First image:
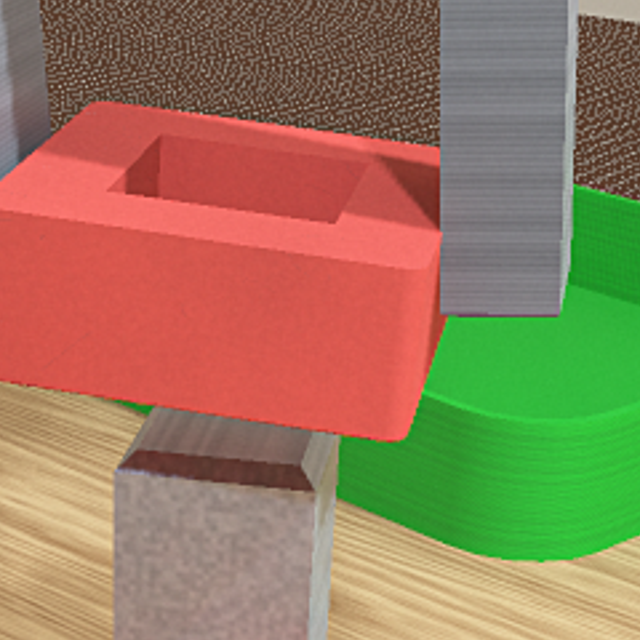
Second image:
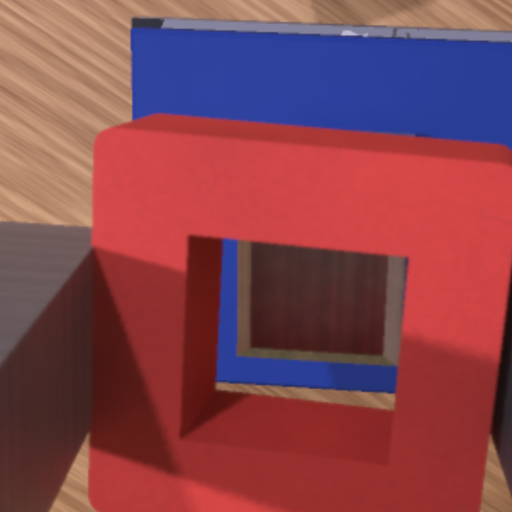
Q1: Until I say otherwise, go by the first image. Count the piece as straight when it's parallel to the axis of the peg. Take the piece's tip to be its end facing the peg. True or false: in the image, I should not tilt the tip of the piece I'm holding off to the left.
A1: True
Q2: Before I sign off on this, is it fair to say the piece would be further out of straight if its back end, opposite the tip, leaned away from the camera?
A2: No
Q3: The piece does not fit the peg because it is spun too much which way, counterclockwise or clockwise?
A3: clockwise
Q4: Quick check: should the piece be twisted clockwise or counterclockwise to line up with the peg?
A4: counterclockwise
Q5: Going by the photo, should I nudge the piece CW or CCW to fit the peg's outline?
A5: Nudge it 2° CCW.
